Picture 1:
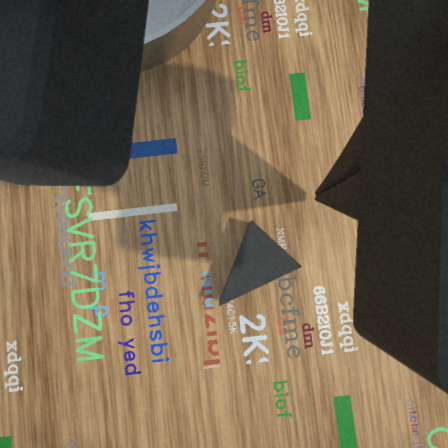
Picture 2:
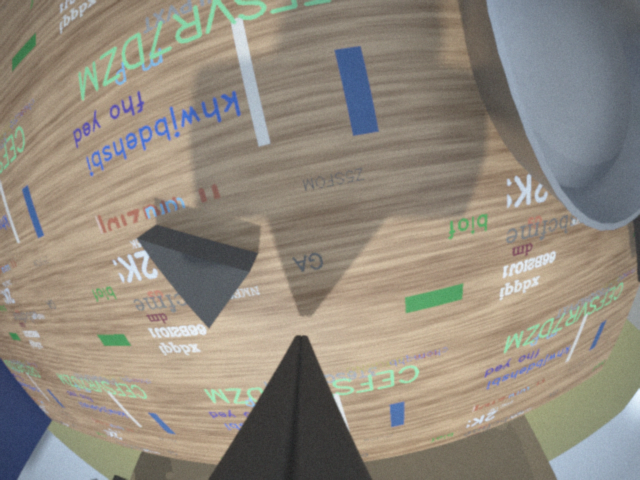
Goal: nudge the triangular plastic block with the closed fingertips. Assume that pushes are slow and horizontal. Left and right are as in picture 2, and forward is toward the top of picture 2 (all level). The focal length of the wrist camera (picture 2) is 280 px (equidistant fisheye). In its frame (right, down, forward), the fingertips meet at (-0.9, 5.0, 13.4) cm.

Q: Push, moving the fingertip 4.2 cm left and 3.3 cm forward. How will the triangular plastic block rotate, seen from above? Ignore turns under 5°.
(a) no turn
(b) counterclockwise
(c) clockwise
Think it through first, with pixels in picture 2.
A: The push goes from (301, 339) to (209, 281).
In picture 2, it goes mostly left.
The center of mass is at (202, 272).
The push's line passes through the center of mass.
Pushing left, through the center of mass, slides it with almost no turn.
Answer: a

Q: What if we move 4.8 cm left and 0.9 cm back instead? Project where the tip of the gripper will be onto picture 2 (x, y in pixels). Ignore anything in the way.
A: (215, 346)

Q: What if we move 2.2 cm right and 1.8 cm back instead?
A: (343, 363)
